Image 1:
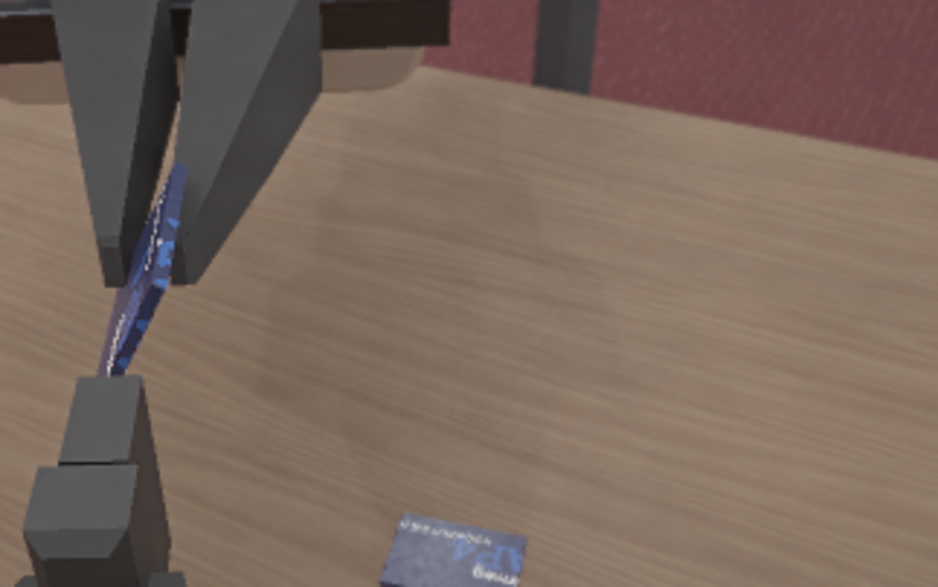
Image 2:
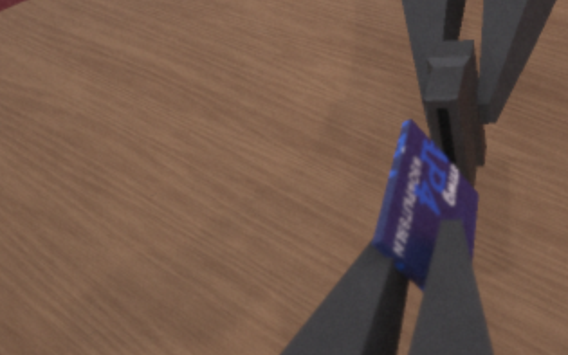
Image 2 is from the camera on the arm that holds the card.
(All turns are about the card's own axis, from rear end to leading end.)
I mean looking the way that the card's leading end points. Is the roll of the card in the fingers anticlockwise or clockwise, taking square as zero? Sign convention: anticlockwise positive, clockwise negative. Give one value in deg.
+28
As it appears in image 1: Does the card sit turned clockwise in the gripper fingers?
yes
